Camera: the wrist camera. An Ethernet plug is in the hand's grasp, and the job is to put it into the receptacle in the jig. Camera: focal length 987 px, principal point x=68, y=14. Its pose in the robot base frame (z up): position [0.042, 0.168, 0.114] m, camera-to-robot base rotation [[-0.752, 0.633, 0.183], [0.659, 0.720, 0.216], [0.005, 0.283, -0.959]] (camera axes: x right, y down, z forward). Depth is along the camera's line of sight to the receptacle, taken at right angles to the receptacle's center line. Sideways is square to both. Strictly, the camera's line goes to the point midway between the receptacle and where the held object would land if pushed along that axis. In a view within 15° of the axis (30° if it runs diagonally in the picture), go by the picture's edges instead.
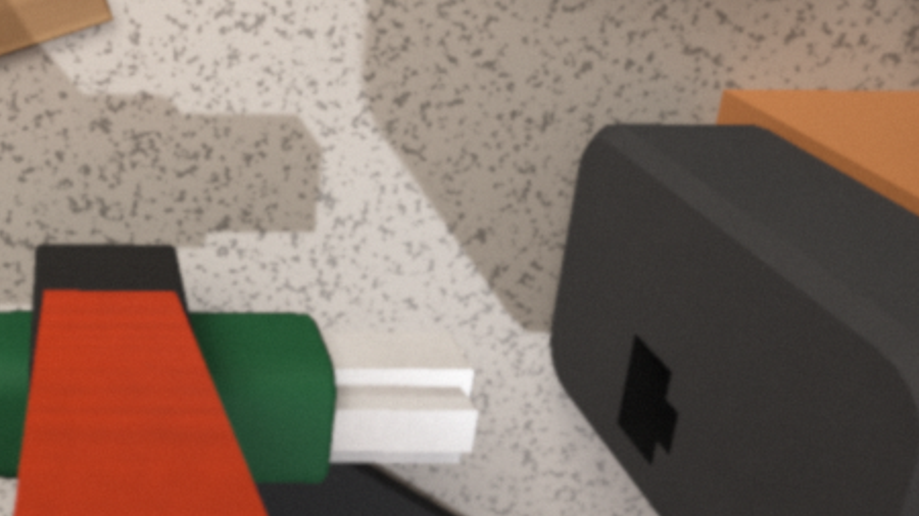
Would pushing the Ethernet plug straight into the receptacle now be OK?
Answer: Yes. It's lined up and straight, so slide it straight in.
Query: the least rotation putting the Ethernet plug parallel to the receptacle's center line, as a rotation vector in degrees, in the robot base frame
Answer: [0, 0, 0]
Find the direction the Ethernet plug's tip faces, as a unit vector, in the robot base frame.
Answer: [-0.74, 0.67, 0.00]
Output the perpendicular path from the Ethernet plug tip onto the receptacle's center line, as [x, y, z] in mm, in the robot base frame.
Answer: [0.1, 0.1, 0.0]
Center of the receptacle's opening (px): x=643, y=398
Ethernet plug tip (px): x=456, y=396
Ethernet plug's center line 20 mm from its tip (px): x=271, y=395
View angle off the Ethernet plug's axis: 69.2°
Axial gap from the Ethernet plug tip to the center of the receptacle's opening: 20 mm
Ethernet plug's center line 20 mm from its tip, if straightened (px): x=271, y=395
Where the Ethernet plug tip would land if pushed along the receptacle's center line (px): x=643, y=398
